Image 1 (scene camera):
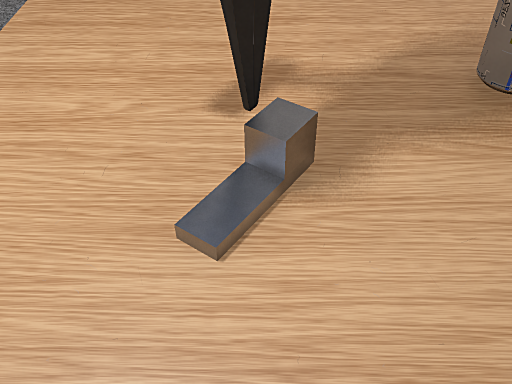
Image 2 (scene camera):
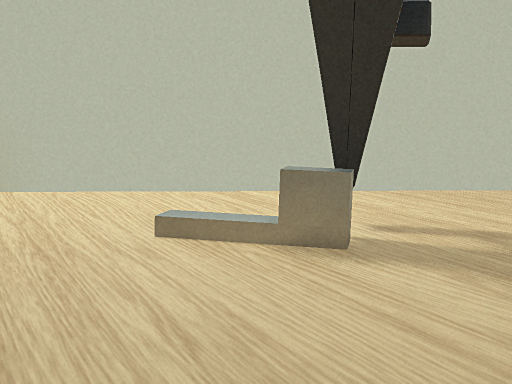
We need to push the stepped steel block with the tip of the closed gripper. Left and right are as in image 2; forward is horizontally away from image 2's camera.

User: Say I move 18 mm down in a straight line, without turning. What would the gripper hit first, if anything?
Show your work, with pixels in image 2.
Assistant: Path of the gripper's tip: [345, 188] to [344, 220]
Height above the table: 27 mm to 8 mm
Nothing is in the way.
Answer: Nothing
